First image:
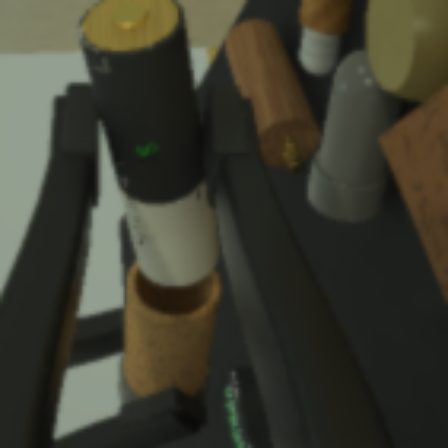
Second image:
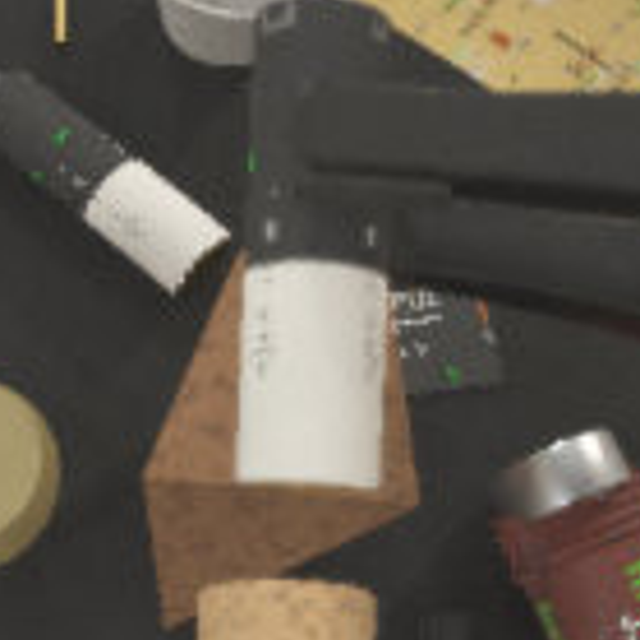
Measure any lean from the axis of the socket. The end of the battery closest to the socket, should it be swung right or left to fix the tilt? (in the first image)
It should be swung left.
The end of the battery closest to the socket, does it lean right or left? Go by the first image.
It leans right.
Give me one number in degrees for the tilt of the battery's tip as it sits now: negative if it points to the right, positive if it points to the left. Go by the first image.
-11°
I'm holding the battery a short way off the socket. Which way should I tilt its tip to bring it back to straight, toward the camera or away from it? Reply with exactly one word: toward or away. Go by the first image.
toward
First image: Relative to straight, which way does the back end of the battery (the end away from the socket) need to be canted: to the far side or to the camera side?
Far side
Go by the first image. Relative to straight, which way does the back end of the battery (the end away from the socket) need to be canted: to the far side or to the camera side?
Far side
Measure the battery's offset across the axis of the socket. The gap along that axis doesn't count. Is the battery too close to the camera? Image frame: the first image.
Yes.
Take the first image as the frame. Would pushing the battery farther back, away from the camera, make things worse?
No
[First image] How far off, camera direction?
2.4 mm too close to the camera.
